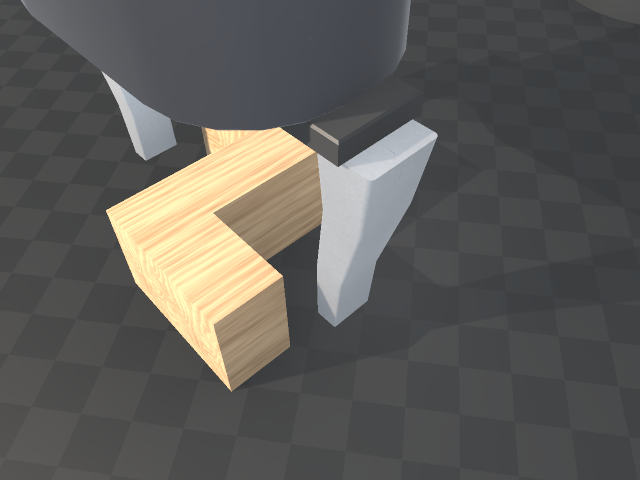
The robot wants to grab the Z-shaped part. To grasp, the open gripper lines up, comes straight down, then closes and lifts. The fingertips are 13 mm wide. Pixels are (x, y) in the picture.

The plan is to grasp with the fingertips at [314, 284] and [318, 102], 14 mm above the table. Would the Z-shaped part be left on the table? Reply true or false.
true
